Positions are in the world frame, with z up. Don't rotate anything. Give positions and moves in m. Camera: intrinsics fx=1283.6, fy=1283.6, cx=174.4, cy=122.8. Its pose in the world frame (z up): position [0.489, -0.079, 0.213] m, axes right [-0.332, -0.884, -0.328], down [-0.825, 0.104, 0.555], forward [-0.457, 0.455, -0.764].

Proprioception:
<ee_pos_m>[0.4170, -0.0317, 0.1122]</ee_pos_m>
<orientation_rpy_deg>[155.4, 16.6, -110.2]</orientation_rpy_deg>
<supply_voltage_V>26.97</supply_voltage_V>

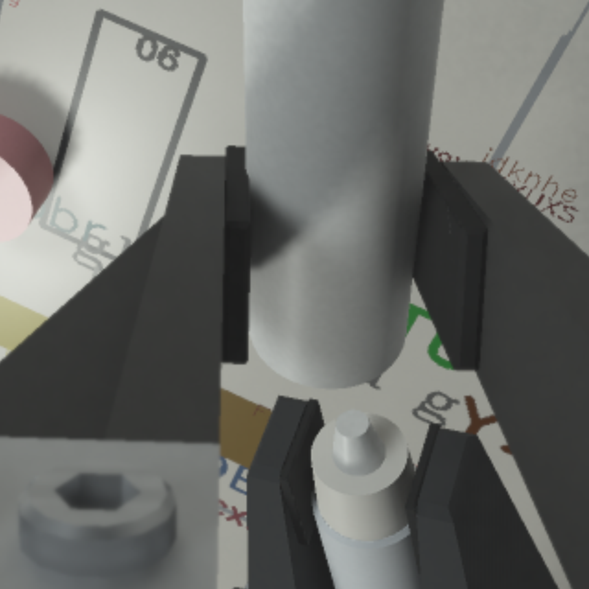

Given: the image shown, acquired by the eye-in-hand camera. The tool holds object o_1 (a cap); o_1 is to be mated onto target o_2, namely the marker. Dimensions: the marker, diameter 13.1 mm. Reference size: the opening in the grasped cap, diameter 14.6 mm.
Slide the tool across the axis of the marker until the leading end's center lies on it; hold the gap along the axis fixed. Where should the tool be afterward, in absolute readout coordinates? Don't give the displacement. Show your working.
Now at [0.4170, -0.0317, 0.1122]
Move by [0.0007, 0.0009, -0.0033]
x: 0.4170 + 0.0007 = 0.4177
y: -0.0317 + 0.0009 = -0.0308
z: 0.1122 - 0.0033 = 0.1089
Final answer: [0.4177, -0.0308, 0.1089]

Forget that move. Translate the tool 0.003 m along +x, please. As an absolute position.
[0.4200, -0.0317, 0.1122]
